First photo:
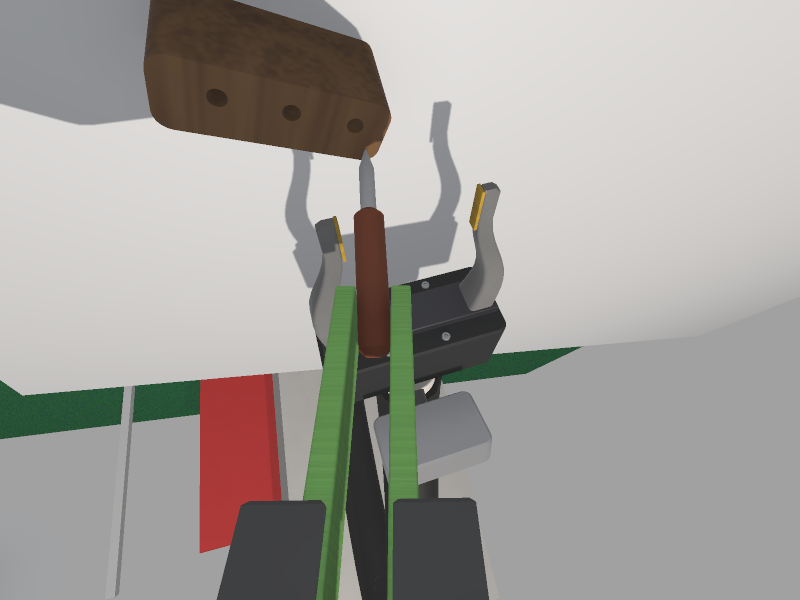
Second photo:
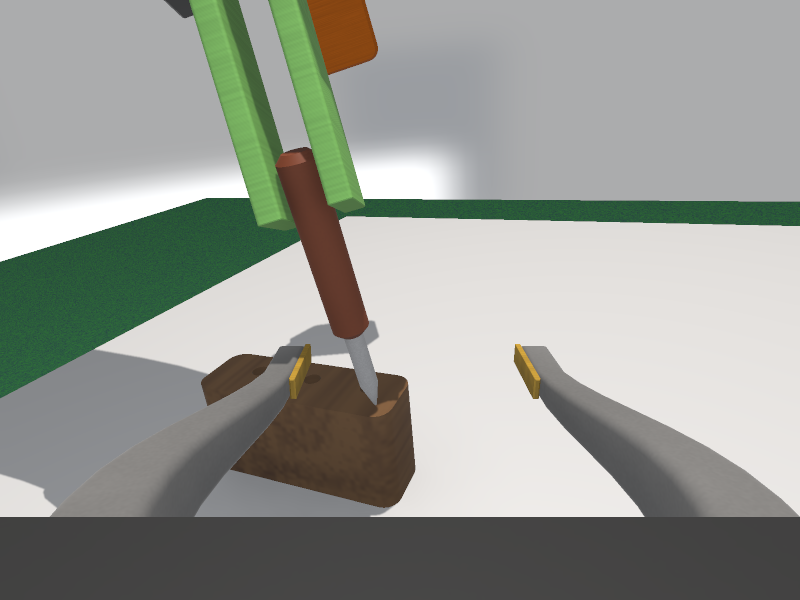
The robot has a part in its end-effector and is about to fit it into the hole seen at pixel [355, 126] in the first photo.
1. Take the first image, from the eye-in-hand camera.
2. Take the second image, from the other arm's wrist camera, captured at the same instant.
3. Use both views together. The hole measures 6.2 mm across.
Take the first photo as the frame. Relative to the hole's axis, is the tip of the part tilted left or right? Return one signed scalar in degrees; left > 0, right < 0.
-9
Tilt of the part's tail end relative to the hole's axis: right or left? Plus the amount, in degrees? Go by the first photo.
9° left
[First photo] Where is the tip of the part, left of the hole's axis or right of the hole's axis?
right
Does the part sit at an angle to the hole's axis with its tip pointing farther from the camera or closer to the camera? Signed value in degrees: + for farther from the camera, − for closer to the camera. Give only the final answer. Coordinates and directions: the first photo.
-5
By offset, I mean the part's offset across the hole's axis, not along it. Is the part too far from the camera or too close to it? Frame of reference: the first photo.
Too far from the camera, by 11 mm.
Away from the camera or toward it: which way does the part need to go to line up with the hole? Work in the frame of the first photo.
toward
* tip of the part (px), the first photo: (365, 150)
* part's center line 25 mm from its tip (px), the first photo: (368, 205)
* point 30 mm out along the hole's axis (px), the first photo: (370, 189)
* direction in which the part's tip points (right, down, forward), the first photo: [-0.08, -0.94, 0.33]
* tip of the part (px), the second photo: (375, 404)
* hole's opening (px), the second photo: (368, 388)
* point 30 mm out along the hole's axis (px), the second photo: (358, 307)
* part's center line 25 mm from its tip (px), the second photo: (355, 340)
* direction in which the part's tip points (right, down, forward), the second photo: [0.22, 0.85, 0.49]
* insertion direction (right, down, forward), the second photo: [0.08, 0.91, 0.41]
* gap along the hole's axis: 1 mm
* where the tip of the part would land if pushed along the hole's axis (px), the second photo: (375, 406)
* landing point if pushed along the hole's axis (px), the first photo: (365, 148)
